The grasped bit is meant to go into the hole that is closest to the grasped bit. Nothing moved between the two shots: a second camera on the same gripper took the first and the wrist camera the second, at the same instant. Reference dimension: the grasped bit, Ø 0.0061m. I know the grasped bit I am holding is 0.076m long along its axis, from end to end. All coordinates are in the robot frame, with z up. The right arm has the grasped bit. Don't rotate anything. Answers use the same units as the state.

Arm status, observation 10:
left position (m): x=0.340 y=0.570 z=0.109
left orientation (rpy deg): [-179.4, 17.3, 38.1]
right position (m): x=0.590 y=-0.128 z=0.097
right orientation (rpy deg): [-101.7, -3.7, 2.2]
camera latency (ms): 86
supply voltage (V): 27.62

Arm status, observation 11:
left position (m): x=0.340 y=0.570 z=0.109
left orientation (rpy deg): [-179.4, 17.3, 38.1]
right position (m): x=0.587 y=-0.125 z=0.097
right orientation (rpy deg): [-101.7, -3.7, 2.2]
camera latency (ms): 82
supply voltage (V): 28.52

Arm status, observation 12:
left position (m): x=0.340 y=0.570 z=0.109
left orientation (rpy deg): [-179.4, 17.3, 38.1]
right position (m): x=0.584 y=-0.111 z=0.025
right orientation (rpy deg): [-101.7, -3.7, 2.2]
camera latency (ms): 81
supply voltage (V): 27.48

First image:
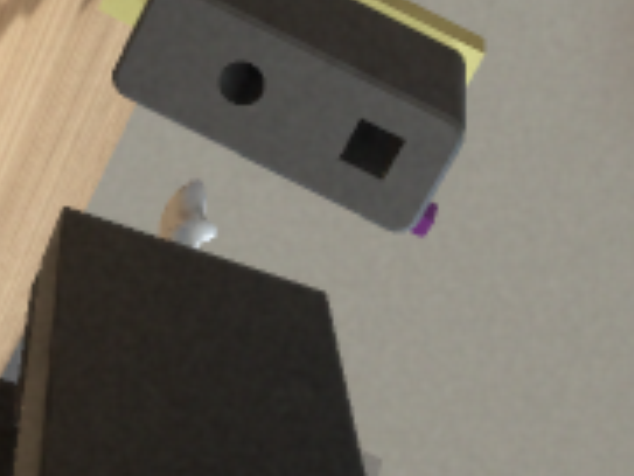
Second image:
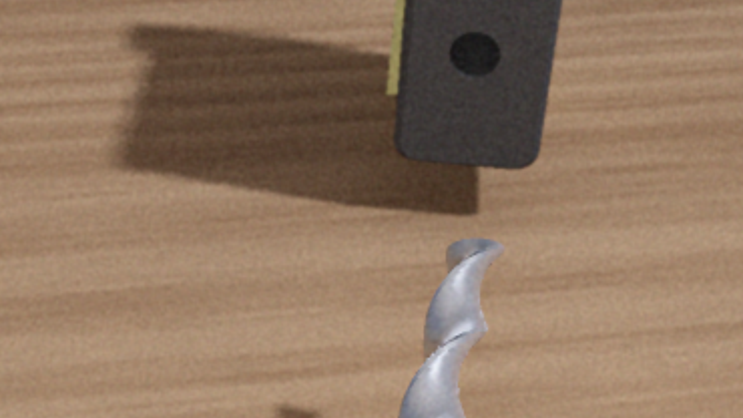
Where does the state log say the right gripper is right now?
x=0.584 y=-0.111 z=0.025

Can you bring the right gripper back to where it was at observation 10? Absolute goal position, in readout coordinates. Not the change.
x=0.590 y=-0.128 z=0.097

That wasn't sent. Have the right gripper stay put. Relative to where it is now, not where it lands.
x=0.000 y=0.000 z=0.000
